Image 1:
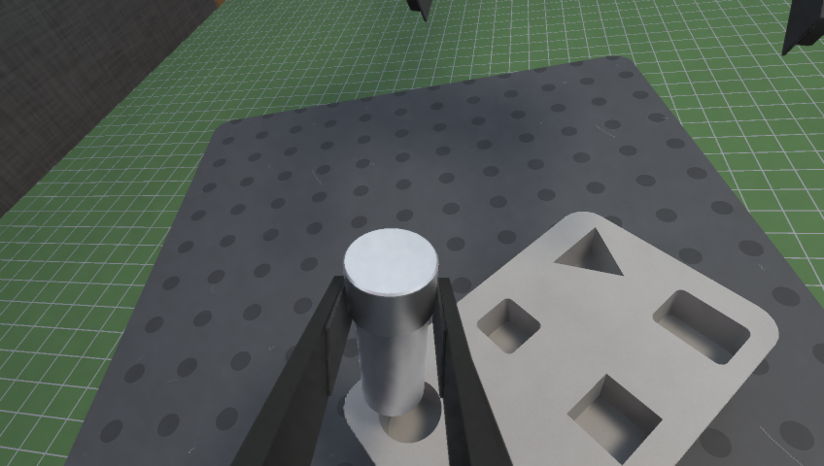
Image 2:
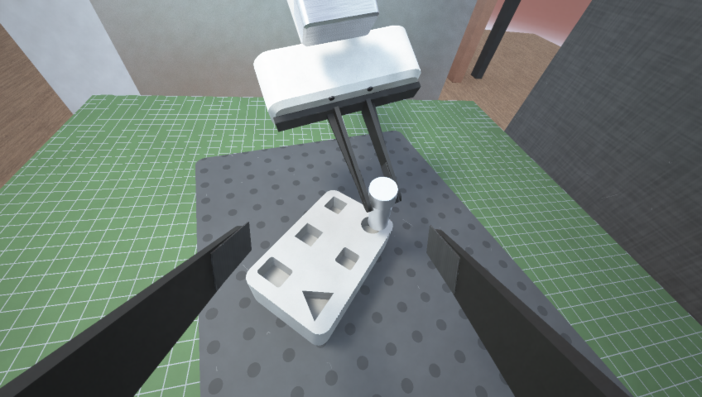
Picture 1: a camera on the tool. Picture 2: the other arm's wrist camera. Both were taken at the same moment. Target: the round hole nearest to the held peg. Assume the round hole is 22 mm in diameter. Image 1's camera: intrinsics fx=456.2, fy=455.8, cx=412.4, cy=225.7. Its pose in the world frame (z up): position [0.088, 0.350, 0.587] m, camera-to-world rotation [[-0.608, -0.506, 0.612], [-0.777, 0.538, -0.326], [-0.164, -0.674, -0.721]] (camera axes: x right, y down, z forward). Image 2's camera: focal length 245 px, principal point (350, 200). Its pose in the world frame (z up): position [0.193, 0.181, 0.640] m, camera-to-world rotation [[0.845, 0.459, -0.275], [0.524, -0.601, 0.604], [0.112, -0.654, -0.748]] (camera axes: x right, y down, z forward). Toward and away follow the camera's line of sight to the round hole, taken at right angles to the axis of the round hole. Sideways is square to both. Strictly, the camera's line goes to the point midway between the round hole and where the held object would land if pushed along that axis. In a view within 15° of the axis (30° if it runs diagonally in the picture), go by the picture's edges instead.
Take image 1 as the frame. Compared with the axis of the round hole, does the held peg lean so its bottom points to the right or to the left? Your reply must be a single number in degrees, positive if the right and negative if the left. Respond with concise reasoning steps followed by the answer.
Bottom at (393, 386)
50 mm back along its center line: (391, 285)
If it were straight, that would be at (354, 303)
The difference has a component of 41.3 px to the right
At about 3.92 px/mm, that's 41.3 / 3.92 = 10.5 mm
Its top leans asin(10.5 / 50) = 12° that way, so its bottom points to the left
So: -12
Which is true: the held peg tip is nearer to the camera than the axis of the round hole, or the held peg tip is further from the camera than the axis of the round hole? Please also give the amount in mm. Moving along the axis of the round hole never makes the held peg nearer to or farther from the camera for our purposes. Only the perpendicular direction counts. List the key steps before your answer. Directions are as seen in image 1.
Image 1: bottom at (393, 386), round hole at (409, 409)
Image 2: bottom at (378, 221), round hole at (371, 224)
Let g be the gap along the axis, d the offset away from image 1's camera, and s the offset to the right in image 1
s ≈ -1.9 mm
In image 1 it looks 8.8 mm out along the axis: 0.39 g + 0.92 d + 0.01 s = 8.8
In image 2 it looks 5.4 mm out along the axis: 0.6 g - 0.38 d - 0.7 s = 5.4
Solving: g = 10.1 mm, d = 5.3 mm
So: 5.3 mm further
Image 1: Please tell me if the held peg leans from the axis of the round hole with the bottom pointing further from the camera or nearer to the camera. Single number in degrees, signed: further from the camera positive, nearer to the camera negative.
-1
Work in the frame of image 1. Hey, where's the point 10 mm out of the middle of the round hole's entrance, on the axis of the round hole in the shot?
(404, 397)
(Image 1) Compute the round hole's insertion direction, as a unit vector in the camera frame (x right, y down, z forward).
[0.16, 0.67, 0.72]
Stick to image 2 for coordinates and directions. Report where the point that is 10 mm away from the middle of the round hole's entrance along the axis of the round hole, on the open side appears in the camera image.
(373, 219)
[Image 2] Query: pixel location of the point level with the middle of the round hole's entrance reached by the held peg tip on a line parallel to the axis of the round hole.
(376, 227)
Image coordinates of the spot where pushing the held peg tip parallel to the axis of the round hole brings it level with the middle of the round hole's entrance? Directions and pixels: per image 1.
(398, 398)
